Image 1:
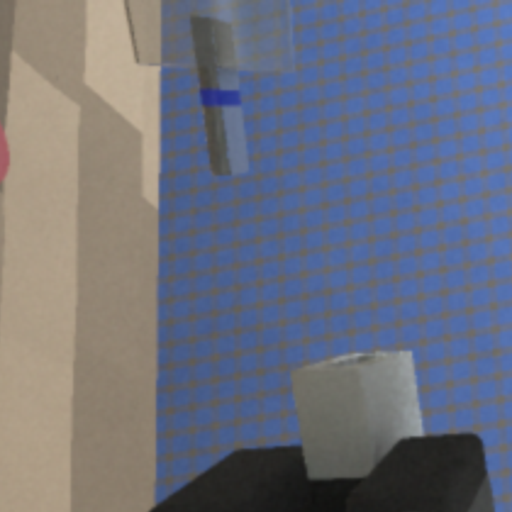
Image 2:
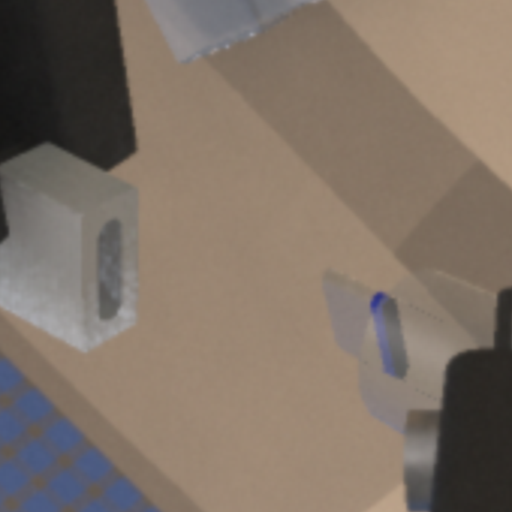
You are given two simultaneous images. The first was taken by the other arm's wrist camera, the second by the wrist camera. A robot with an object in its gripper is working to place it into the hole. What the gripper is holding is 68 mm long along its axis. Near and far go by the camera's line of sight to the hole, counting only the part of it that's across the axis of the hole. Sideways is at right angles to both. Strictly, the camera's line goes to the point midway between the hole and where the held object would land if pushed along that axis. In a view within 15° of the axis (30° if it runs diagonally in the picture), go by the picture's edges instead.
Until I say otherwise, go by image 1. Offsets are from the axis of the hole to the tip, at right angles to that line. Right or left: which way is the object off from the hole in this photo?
It's off to the left.
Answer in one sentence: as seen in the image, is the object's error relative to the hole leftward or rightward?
Its error is leftward.
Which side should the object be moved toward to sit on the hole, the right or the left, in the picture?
right
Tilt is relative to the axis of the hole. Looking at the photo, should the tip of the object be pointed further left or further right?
It should be pointed further right.
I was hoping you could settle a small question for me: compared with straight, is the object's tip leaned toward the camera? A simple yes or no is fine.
No
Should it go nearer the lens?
Yes
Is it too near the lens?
No
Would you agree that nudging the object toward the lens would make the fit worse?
No
